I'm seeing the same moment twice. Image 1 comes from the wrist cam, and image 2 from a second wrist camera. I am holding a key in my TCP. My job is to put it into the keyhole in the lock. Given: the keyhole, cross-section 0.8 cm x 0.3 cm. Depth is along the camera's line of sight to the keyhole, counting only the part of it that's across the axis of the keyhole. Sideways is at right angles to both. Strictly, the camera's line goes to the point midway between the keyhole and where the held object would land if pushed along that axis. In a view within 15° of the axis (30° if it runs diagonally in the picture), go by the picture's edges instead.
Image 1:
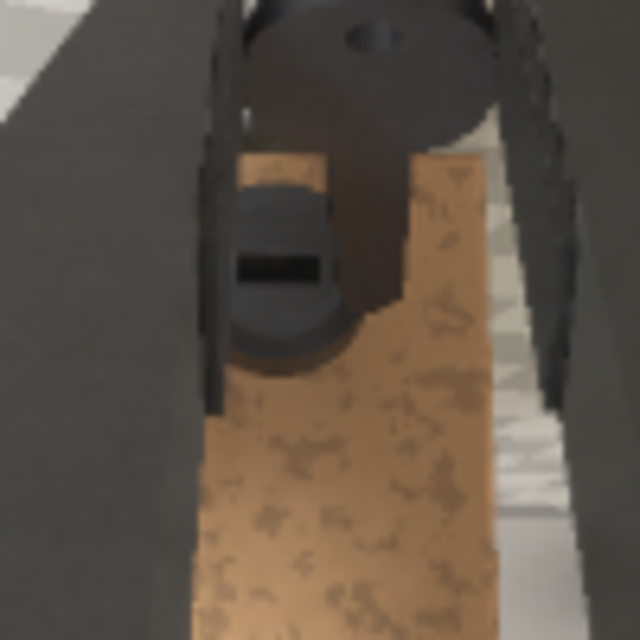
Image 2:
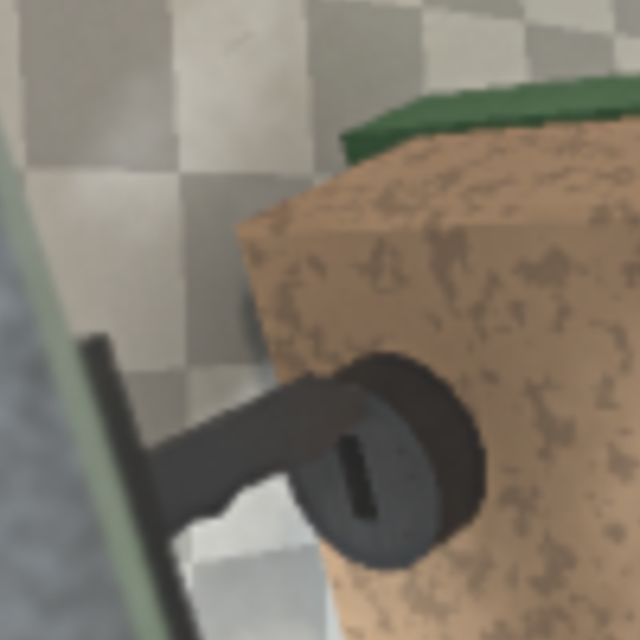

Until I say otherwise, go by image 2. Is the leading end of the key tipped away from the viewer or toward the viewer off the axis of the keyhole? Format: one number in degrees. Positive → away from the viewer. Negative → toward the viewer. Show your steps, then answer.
If it were straight, the key would be seen about 47° from end-on
It's seen about 60° from end-on
Its back end leans 60 - 47 = 13° away from the viewer, so its leading end points toward the viewer
=> -13
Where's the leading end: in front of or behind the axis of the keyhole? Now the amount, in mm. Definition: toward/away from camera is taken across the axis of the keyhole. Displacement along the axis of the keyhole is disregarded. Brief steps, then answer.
Image 2: leading end at [356, 401], keyhole at [357, 478]
Image 1: leading end at [361, 303], keyhole at [277, 269]
Let g be the gap along the axis, d the offset away from image 2's camera, and s the offset downward in image 2
s ≈ -5.5 mm
In image 2 it looks -3.4 mm out along the axis: 0.74 g + 0.67 d + 0.01 s = -3.4
In image 1 it looks -3.2 mm out along the axis: 0.3 g + 0.87 d - 0.4 s = -3.2
Solving: g = 1.6 mm, d = -6.8 mm
=> In front, 6.8 mm
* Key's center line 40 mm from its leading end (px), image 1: [371, 40]
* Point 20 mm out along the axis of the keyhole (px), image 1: [277, 200]
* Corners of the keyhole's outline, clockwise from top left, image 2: [333, 434], [359, 436], [380, 521], [354, 519]
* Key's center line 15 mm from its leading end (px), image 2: [212, 472]
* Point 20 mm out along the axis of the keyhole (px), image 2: [201, 576]
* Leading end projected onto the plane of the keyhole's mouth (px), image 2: [368, 394]
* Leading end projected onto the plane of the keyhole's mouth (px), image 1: [360, 307]
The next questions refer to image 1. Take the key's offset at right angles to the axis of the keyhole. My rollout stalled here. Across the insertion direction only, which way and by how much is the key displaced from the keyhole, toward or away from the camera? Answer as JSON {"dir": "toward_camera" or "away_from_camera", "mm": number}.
{"dir": "toward_camera", "mm": 3.2}
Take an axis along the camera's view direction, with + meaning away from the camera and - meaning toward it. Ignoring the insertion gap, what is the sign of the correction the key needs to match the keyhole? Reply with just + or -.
+
